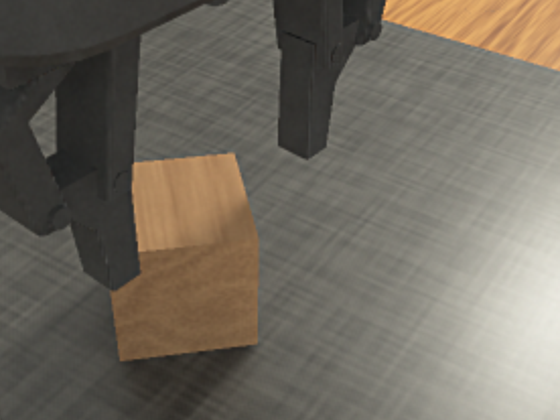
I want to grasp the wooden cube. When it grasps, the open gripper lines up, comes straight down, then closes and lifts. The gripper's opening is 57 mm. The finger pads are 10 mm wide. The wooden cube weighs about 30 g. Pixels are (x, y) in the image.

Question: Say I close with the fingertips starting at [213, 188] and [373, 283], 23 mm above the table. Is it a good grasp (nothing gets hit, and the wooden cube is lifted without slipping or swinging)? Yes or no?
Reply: No
